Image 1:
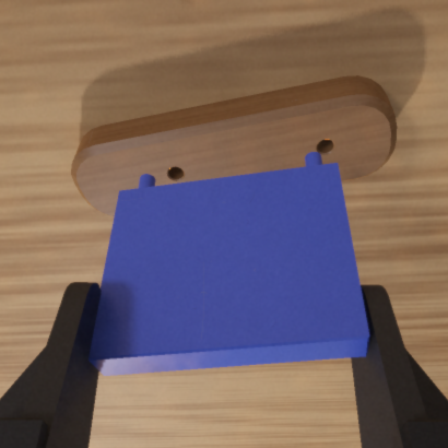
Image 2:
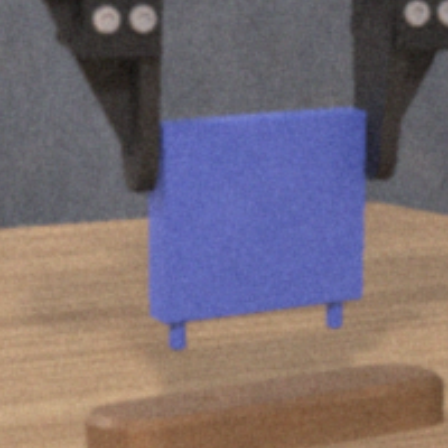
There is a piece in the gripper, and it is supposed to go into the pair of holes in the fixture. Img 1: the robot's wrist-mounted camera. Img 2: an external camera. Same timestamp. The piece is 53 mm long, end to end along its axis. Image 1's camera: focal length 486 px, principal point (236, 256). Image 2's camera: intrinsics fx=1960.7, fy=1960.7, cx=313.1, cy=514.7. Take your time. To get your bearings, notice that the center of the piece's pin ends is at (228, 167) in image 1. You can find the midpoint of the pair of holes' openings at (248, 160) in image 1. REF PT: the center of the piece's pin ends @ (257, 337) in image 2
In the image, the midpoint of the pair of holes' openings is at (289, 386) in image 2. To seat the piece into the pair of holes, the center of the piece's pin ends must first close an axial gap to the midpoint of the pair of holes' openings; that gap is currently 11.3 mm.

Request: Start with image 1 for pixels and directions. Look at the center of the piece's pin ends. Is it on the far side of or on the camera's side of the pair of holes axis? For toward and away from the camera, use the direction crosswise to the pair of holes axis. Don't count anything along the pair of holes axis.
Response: Camera's side
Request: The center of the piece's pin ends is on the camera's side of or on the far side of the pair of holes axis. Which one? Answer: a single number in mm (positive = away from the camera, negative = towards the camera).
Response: -6
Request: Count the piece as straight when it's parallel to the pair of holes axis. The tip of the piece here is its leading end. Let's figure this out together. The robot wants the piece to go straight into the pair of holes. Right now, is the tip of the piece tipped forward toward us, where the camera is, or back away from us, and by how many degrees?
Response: Forward toward us, 6.3 degrees.
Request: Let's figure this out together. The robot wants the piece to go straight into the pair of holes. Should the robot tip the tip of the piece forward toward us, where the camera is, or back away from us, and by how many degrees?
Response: Back away from us, 6.3 degrees.
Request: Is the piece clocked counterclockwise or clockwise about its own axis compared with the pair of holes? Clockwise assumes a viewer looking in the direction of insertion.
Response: Clockwise
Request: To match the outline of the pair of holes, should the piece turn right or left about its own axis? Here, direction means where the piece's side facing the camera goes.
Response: Left
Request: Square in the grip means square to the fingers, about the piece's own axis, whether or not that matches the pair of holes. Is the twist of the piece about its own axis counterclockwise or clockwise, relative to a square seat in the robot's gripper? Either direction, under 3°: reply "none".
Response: Counterclockwise
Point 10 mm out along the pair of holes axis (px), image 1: (249, 183)
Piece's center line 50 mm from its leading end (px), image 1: (226, 346)
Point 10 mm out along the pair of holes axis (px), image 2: (288, 345)
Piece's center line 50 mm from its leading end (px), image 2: (259, 127)
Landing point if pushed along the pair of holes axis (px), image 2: (259, 384)
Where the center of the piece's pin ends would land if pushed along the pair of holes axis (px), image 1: (229, 142)
